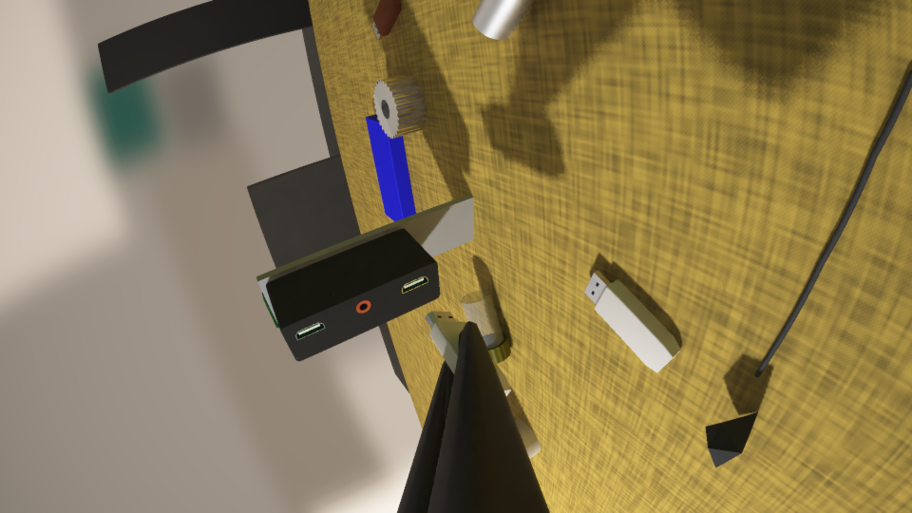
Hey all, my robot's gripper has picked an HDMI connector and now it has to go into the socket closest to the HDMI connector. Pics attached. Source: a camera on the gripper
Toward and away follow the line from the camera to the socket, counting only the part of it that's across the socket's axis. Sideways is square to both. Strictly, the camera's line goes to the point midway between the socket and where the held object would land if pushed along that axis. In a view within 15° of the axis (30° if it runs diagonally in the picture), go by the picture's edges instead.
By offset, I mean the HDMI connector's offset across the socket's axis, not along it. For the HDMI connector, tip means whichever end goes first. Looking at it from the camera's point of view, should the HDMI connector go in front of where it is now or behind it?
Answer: behind

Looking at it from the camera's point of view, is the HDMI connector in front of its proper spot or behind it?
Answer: front

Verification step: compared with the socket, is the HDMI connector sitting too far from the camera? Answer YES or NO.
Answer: NO

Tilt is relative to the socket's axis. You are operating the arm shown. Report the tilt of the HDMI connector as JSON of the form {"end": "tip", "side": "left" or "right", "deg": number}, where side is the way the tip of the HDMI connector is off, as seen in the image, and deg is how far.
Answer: {"end": "tip", "side": "right", "deg": 5}

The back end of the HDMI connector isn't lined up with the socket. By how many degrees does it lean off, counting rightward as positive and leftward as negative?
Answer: -5°

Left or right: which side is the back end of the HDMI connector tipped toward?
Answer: Left

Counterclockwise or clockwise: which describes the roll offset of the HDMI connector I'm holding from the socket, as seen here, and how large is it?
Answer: Clockwise, 30°.

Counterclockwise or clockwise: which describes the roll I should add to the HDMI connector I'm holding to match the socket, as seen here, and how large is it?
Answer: Counterclockwise, 30°.
